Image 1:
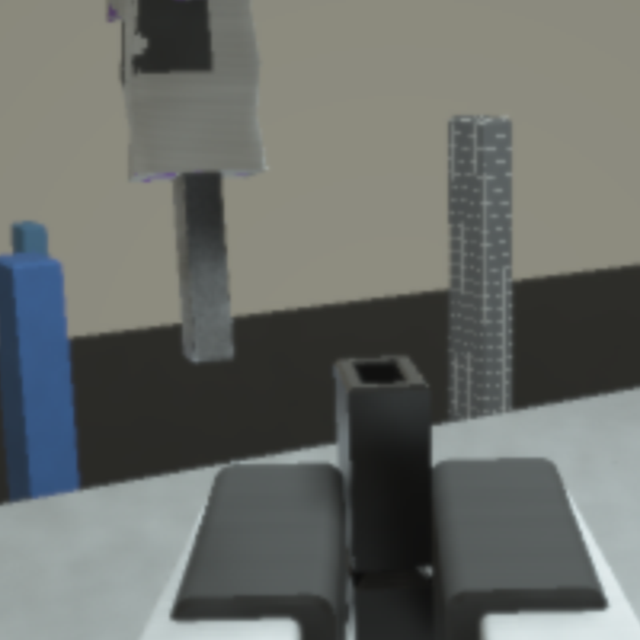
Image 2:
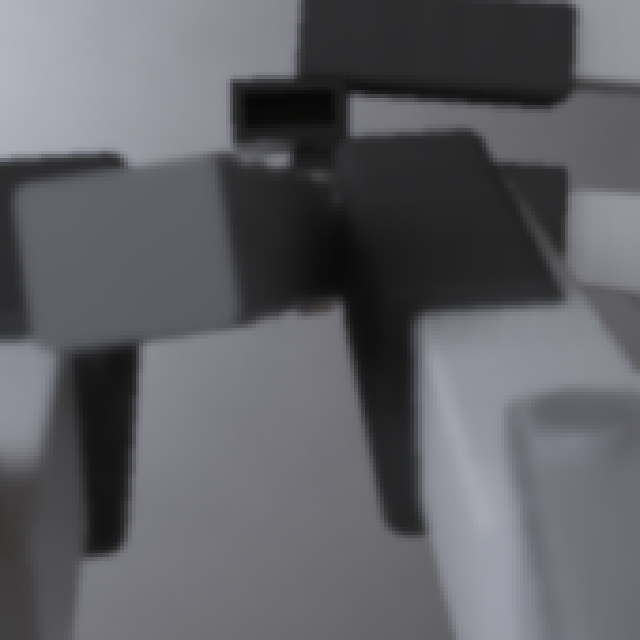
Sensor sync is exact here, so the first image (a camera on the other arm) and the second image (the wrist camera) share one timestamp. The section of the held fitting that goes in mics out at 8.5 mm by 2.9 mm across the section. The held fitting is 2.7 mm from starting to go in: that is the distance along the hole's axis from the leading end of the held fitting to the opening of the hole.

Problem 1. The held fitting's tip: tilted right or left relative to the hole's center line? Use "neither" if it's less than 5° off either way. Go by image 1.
neither

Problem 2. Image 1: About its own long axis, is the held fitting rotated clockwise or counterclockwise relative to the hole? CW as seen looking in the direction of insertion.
Counterclockwise

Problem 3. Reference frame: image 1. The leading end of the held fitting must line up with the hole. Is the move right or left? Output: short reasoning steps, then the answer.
Tip at [208, 358], hole at [380, 371]
Gap along the axis ≈ 2.7 mm
Pushed straight in, it lands at [210, 392]
Its miss has a component of 170.9 px left
Scale that way ≈ 12.56 px/mm
Offset = 170.9 / 12.56 = 13.6 mm
So: Right

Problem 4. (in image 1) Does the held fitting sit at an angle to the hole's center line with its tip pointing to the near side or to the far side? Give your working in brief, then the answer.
If it were straight, the held fitting would be seen about 79° from end-on
It's seen about 86° from end-on
Its rear end leans 86 - 79 = 7° to the far side, so its tip points to the near side
So: Near side

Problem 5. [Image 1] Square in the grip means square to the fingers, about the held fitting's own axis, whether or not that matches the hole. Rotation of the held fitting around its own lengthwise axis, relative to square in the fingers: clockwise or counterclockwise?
Counterclockwise

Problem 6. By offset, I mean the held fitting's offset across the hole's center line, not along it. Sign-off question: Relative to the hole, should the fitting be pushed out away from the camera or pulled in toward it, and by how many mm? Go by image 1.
Out away from the camera, 5.5 mm

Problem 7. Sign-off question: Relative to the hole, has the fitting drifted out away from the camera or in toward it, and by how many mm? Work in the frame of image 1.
In toward the camera, 5.5 mm
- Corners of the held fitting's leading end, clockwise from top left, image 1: [185, 356], [219, 354], [232, 360], [195, 362]
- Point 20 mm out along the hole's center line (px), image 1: [373, 122]
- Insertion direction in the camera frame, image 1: [0.02, 0.97, 0.23]
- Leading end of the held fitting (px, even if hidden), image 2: [343, 243]
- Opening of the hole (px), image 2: [289, 108]
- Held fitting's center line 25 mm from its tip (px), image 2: [310, 245]
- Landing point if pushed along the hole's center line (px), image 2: [343, 243]
